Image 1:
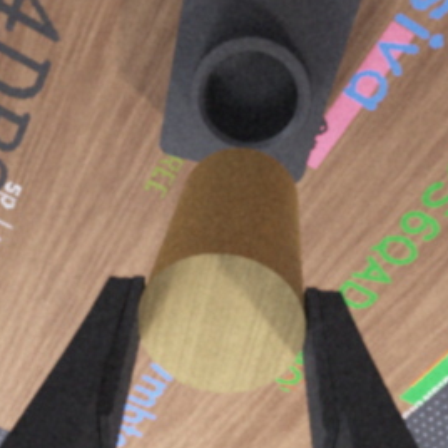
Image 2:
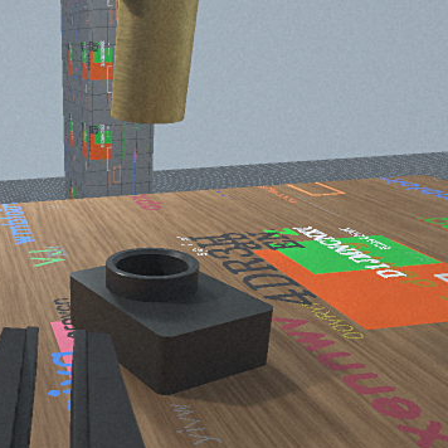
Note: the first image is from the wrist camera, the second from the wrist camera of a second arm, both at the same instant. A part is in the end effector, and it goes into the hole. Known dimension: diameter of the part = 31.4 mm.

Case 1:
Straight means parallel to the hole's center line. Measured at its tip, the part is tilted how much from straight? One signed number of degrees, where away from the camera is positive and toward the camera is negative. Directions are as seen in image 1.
+5°
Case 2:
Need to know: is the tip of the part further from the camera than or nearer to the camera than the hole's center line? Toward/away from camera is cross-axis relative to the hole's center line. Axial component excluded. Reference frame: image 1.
further
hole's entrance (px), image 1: (250, 100)
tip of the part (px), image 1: (239, 203)
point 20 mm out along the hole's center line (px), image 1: (246, 121)
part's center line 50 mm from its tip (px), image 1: (223, 305)
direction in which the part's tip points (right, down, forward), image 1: [0.10, -0.48, 0.87]
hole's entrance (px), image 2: (152, 261)
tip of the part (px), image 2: (147, 116)
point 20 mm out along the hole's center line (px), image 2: (153, 220)
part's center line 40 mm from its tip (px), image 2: (156, 14)
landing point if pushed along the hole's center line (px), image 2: (142, 259)
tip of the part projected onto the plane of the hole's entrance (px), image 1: (252, 114)
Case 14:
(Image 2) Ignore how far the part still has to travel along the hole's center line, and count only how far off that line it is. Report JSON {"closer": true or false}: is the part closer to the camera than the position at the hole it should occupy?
{"closer": false}
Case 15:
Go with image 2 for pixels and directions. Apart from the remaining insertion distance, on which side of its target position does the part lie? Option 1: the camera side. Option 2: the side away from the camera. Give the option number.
2
